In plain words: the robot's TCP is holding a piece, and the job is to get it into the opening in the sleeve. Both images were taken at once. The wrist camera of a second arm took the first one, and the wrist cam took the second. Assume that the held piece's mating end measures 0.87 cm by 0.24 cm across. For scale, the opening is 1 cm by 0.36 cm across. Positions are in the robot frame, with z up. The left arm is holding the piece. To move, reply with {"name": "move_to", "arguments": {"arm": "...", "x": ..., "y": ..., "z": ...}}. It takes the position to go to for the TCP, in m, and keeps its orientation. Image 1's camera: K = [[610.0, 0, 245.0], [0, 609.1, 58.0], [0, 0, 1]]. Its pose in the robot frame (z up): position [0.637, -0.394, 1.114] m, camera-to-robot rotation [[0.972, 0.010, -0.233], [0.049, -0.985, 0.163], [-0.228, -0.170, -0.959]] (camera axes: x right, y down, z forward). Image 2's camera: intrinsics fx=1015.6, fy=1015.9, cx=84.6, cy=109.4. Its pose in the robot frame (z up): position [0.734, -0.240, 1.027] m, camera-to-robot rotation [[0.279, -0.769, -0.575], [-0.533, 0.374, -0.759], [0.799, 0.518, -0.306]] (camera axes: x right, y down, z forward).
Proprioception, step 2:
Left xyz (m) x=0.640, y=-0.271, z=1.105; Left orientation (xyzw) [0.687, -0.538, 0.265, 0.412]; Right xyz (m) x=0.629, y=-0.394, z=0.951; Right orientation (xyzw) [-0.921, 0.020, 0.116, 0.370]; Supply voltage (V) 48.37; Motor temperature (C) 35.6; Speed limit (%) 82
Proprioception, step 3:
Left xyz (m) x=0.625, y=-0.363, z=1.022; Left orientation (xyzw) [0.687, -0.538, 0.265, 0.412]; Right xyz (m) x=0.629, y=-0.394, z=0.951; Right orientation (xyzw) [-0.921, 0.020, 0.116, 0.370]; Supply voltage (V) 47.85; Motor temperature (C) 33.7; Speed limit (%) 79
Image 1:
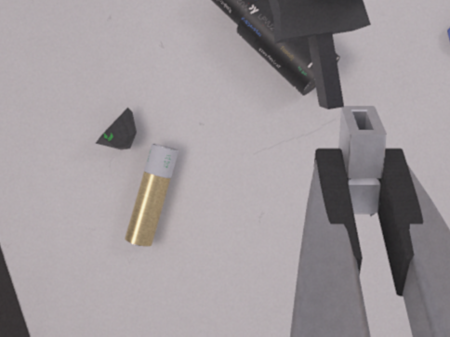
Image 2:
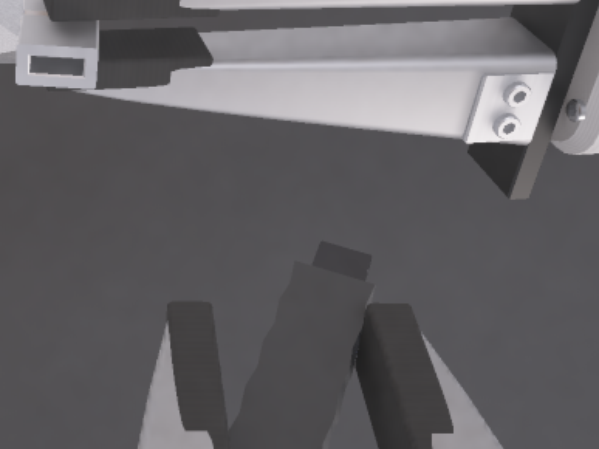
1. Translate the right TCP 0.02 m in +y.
{"name": "move_to", "arguments": {"arm": "right", "x": 0.629, "y": -0.374, "z": 0.951}}
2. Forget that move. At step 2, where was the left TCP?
x=0.640, y=-0.271, z=1.105
